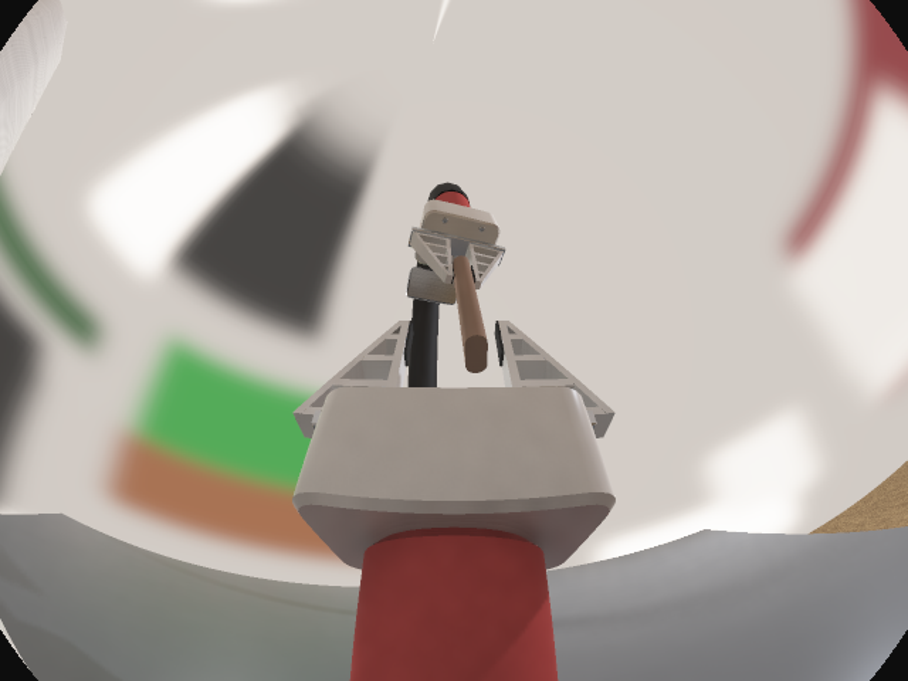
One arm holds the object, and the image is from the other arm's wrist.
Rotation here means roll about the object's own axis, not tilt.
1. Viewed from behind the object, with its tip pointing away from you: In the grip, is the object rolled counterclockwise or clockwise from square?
clockwise

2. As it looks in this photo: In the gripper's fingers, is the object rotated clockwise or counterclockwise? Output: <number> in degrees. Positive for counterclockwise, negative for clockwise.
18

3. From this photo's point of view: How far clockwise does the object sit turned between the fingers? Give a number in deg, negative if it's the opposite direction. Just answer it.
-18
